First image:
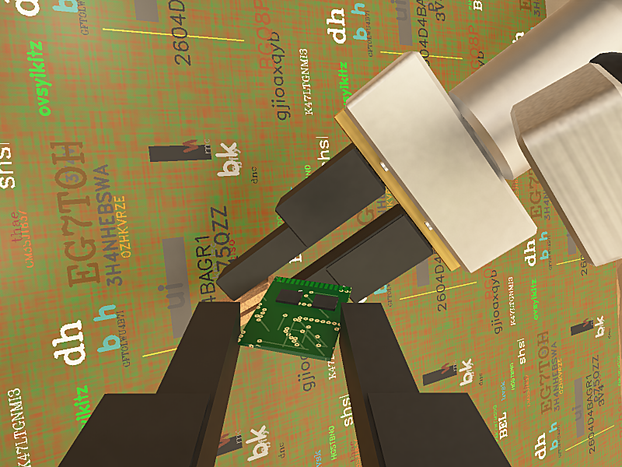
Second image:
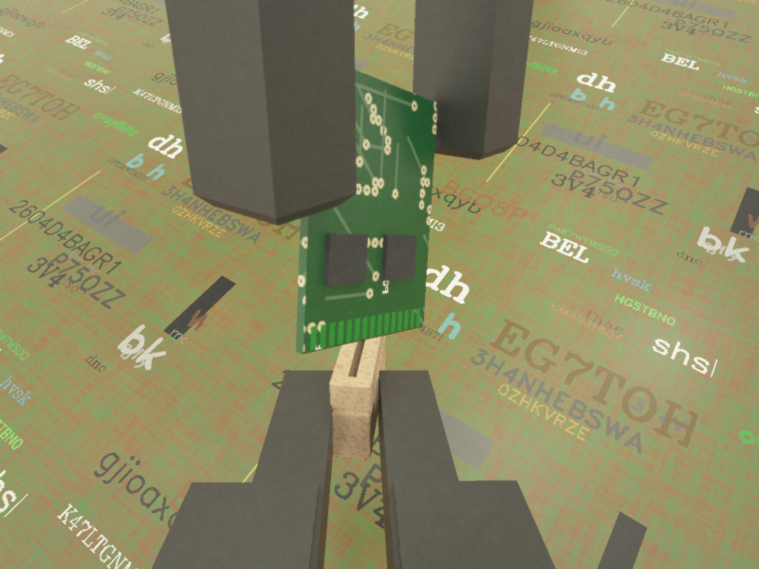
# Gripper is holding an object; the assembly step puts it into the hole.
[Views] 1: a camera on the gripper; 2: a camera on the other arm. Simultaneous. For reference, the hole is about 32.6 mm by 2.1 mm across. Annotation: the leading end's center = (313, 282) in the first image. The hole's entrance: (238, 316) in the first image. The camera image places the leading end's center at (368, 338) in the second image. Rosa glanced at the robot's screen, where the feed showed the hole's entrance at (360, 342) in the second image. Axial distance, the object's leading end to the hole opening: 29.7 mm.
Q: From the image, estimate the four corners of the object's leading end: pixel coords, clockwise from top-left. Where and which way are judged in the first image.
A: (275, 275), (351, 286), (351, 290), (276, 279)
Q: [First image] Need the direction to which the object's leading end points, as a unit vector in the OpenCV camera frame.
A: [0.24, -0.43, 0.87]
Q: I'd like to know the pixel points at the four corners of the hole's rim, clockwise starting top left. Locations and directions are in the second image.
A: (364, 314), (371, 315), (356, 377), (347, 376)
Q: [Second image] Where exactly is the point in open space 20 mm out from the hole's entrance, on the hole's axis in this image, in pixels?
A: (360, 276)
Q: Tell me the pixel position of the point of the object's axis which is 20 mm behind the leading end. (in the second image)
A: (374, 220)
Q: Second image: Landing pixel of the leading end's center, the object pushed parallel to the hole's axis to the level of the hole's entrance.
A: (368, 469)
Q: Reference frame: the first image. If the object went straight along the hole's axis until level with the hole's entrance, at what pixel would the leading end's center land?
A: (310, 257)
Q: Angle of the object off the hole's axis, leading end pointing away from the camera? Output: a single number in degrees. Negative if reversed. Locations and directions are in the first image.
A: -11
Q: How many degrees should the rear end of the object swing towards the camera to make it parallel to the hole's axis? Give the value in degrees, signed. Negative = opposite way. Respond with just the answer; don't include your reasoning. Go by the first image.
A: 11
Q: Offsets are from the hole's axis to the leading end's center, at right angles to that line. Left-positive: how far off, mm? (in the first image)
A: -32 mm
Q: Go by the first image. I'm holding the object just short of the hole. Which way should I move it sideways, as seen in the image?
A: Left.
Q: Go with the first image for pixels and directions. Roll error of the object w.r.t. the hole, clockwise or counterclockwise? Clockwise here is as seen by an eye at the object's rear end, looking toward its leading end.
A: Clockwise
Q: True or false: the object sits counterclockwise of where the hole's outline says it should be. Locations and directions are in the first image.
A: False.
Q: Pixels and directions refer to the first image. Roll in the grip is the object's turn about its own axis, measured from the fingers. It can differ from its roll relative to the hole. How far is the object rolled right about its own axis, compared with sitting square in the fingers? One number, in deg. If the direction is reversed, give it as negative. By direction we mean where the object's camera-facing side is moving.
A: -1
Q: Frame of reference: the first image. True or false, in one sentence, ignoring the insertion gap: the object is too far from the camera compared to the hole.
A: False, it is not too far from the camera.
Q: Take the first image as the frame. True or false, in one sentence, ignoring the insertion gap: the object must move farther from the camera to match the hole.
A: True, it must move farther from the camera.
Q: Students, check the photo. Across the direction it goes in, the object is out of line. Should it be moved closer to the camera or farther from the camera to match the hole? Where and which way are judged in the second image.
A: Farther
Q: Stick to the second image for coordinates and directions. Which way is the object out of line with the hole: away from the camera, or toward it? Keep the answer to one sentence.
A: It is out of line toward the camera.
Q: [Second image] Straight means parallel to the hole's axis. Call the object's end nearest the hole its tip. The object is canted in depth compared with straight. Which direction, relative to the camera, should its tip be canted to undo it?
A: Away from the camera
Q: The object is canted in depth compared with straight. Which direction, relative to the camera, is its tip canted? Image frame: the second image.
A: Toward the camera
